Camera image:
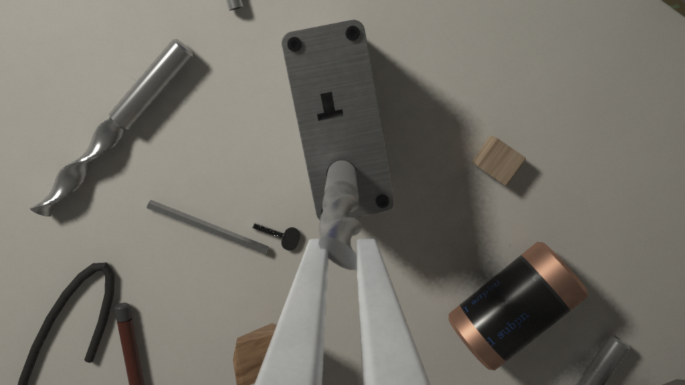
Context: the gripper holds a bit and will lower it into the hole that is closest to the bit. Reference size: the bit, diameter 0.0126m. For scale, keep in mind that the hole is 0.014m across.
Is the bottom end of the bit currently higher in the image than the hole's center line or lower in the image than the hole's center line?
higher

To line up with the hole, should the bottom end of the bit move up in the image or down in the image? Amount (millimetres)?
down, 1 mm

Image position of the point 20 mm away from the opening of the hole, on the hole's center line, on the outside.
(343, 184)

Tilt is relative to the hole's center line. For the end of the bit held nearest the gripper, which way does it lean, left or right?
left

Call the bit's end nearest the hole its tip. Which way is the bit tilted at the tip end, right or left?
Right

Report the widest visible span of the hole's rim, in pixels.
31 px

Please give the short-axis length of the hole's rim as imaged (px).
30 px

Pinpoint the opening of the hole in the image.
(341, 175)

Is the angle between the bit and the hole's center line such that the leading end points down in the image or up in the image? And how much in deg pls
down, 1 deg

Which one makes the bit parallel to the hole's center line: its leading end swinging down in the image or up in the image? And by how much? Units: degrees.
up, 1 deg

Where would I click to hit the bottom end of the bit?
(341, 173)

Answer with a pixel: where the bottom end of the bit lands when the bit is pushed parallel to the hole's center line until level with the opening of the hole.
(341, 172)

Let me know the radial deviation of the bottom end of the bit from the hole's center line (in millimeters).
1 mm
